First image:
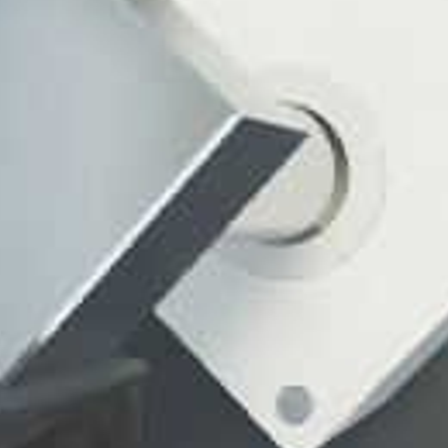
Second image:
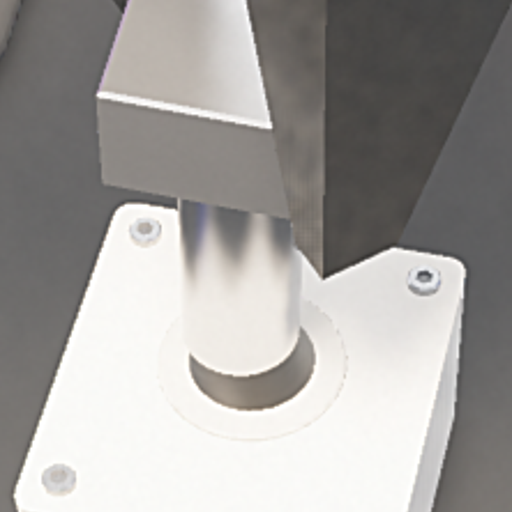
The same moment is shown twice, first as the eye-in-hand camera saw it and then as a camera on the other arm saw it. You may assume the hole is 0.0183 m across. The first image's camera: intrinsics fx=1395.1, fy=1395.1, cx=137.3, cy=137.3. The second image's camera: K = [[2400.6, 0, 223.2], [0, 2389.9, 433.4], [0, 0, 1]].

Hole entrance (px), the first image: (278, 173)
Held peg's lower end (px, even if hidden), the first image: (272, 172)
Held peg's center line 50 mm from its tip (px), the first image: (87, 143)
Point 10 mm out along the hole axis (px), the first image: (251, 175)
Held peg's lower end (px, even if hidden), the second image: (240, 333)
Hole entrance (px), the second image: (251, 359)
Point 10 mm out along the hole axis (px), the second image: (250, 316)
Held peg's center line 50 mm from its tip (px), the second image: (242, 108)
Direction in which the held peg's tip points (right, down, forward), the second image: [0.00, 0.51, 0.86]
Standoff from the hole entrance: 8 mm
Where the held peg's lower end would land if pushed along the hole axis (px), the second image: (241, 366)
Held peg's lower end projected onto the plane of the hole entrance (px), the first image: (293, 170)
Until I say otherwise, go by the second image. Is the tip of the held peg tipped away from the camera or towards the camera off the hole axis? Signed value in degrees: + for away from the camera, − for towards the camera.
4
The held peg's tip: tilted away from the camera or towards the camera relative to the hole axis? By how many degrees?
Away, 4 degrees
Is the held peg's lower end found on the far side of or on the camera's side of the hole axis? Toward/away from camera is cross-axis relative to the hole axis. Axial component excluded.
Camera's side
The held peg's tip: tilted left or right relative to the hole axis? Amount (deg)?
Left, 2 degrees
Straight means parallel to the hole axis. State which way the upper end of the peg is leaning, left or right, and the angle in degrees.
Right, 2 degrees
